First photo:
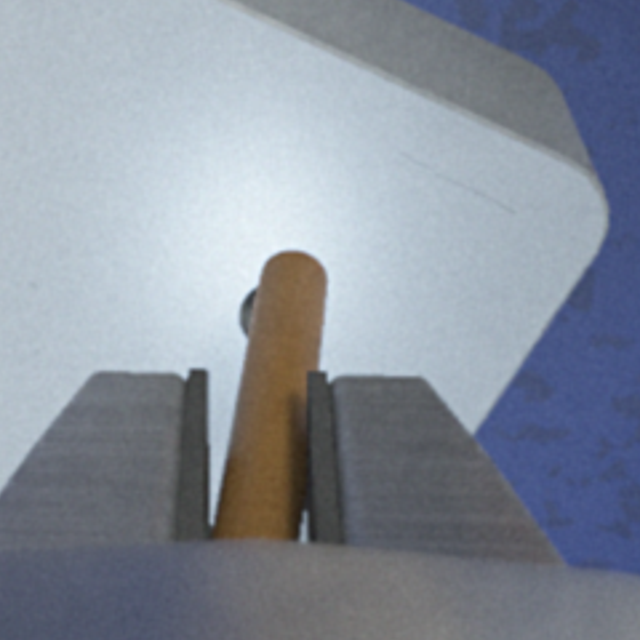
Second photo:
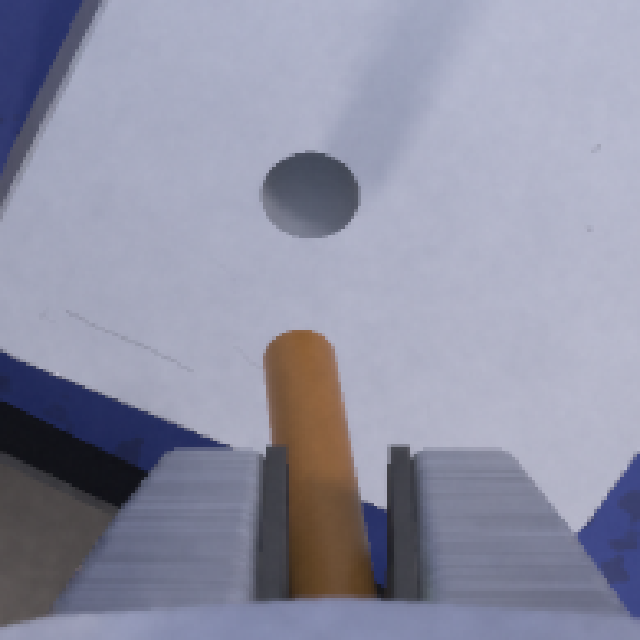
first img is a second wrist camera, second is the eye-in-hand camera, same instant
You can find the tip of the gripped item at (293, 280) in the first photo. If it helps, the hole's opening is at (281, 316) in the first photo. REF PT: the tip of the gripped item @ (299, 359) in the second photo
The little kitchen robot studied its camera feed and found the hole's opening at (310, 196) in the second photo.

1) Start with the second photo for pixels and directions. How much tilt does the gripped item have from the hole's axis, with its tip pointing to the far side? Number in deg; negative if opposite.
-2
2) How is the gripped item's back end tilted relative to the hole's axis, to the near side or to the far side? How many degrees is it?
far side, 2 deg
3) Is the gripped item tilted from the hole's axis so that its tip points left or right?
left
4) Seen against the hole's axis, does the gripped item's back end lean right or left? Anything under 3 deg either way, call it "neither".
right
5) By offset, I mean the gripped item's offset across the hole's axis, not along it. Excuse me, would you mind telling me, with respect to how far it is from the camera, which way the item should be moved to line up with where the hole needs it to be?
Nearer the camera
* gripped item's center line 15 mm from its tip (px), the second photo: (319, 498)
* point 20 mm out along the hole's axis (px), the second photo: (306, 352)
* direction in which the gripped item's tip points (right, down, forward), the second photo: [-0.10, -0.50, 0.86]
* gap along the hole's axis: 8.0 mm
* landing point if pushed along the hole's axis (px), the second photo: (301, 298)
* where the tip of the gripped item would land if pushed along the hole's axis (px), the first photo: (291, 223)
